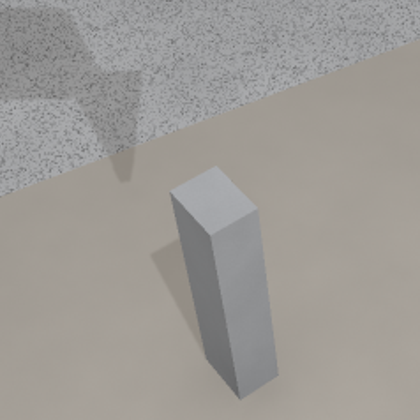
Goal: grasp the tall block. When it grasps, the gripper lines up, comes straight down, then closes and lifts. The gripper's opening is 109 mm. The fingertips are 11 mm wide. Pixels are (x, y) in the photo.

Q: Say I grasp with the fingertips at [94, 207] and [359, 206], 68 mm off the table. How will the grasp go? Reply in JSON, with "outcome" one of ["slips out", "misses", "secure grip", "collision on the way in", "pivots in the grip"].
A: {"outcome": "misses"}
